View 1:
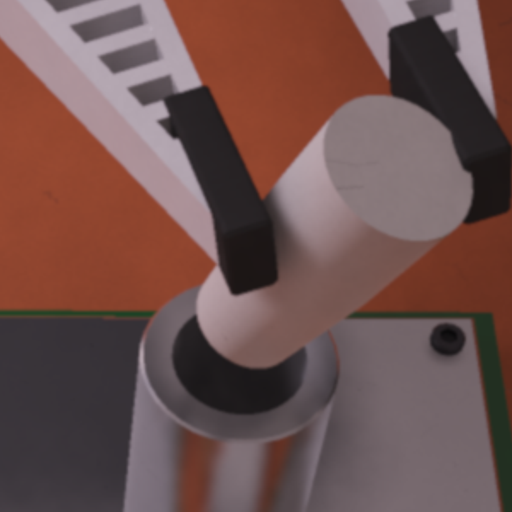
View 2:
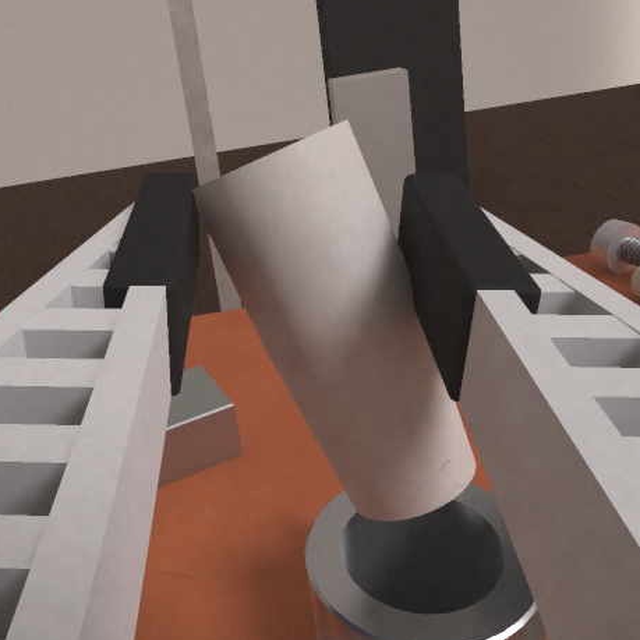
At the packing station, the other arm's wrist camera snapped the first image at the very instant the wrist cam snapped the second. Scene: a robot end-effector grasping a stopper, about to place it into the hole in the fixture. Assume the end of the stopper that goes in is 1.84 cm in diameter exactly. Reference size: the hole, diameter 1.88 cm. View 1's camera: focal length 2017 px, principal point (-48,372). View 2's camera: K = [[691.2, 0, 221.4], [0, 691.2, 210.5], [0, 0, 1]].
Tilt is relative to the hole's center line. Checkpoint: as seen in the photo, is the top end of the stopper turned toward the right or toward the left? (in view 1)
right
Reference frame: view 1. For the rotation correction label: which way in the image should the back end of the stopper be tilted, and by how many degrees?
Left, 20°
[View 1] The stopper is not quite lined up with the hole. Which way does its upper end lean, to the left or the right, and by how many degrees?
To the right, 20°
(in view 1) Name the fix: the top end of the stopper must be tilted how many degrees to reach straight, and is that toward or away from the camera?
4 degrees away from the camera
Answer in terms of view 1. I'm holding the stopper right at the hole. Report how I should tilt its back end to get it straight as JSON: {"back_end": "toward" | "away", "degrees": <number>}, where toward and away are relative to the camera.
{"back_end": "away", "degrees": 4}
